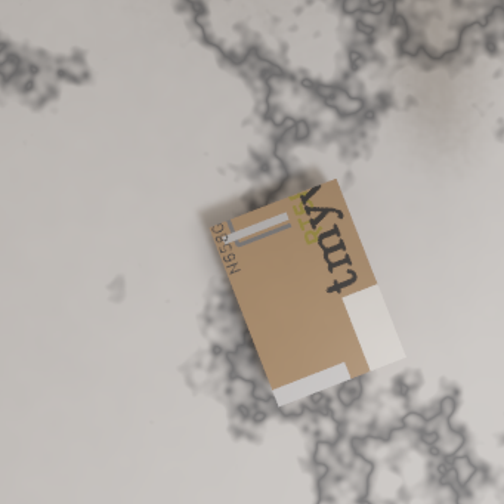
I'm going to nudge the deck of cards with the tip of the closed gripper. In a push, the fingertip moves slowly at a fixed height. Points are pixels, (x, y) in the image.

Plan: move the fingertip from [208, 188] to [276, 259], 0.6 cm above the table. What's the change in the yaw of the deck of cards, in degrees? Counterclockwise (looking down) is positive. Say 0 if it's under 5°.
0
